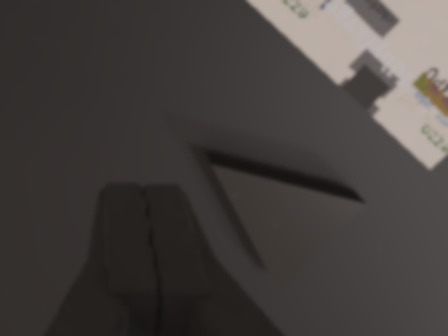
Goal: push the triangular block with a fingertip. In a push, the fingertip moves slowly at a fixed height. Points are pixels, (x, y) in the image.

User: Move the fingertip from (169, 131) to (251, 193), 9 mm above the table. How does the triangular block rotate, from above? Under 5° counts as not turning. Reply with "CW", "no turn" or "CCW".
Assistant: no turn
